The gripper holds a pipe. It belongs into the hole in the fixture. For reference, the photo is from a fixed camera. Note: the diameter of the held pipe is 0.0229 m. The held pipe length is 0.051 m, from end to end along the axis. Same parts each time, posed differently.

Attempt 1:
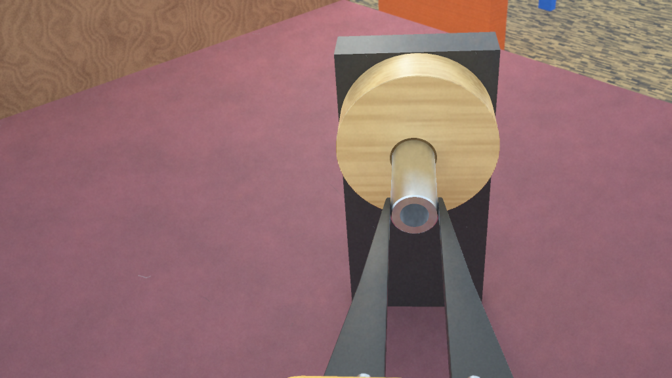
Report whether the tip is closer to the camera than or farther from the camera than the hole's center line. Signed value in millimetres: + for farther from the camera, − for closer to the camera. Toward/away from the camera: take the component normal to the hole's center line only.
0.0
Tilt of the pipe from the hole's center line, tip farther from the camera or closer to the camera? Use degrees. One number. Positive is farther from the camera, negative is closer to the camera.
0
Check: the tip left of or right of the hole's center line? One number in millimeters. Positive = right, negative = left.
0.0
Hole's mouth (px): (413, 158)

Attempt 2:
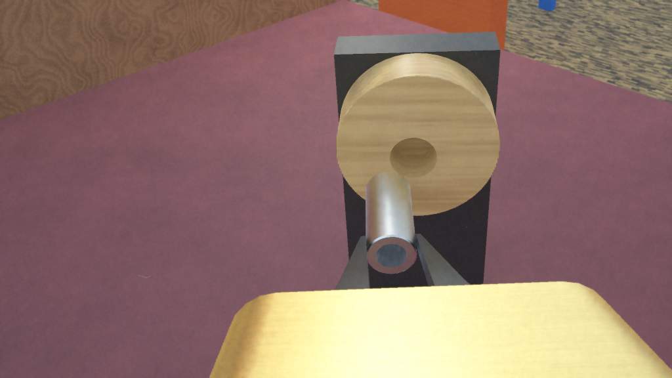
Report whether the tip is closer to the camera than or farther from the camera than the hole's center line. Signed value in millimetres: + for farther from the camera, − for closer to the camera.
3.9
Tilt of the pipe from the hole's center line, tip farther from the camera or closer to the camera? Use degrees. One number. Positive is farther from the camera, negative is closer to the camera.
0
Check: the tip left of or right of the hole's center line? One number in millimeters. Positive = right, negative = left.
-13.0
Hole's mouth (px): (413, 158)

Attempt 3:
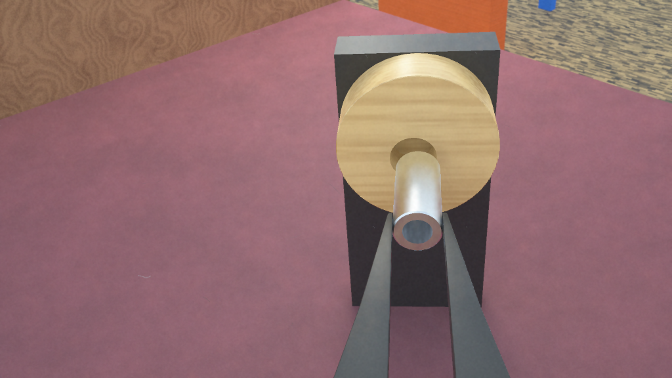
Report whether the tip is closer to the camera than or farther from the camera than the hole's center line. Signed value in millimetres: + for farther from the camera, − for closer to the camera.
-2.4
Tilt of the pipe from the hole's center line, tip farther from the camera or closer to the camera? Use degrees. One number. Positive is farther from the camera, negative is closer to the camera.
0
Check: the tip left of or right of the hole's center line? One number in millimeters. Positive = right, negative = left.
2.2
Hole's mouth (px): (413, 158)

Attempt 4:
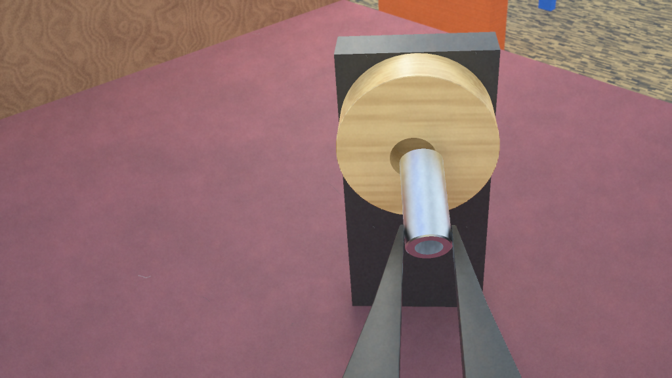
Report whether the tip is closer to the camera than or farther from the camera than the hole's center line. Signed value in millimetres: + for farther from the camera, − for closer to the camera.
-2.3
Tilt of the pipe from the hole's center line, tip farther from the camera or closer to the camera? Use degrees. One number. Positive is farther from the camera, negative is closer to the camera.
-22
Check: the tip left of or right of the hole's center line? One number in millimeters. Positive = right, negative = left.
4.1
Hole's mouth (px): (413, 158)
